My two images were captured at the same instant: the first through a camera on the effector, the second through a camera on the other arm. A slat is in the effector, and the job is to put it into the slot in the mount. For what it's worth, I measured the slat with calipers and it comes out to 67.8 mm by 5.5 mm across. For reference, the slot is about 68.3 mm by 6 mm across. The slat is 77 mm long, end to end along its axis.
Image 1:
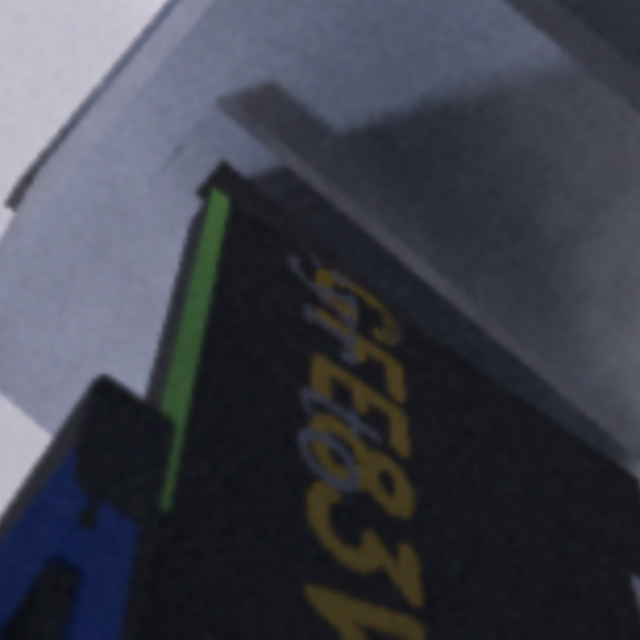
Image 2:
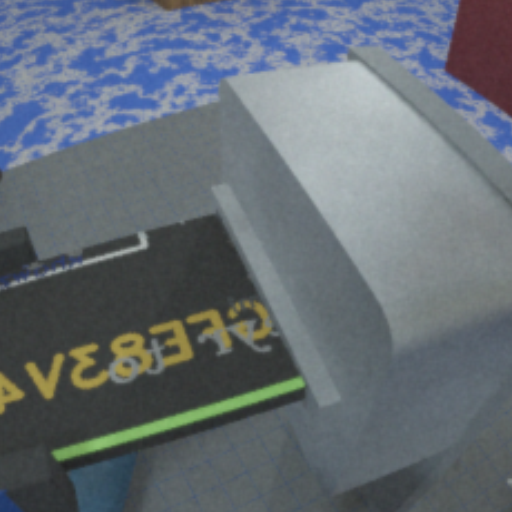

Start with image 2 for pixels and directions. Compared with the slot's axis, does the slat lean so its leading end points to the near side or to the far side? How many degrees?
0.0°

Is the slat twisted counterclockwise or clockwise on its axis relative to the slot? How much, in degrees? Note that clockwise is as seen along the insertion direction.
counterclockwise, 5.6°

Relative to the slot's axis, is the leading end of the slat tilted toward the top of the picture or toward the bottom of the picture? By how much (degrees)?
0.0°

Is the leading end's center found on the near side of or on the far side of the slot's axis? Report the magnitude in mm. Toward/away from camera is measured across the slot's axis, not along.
far side, 0.7 mm
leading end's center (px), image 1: (413,348)
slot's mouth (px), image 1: (406,341)
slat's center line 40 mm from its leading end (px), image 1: (437,581)
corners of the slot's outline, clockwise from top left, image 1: (222,158), (620,490), (591,524), (193,193)
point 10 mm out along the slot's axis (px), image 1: (411,387)
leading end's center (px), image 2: (253,292)
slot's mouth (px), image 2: (255,296)
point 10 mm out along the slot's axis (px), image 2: (219,306)
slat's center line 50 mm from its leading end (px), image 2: (69,345)
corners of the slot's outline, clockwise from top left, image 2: (215,207), (308,399), (306,411), (216,221)
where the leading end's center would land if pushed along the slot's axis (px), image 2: (254,292)
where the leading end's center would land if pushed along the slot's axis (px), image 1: (413,348)
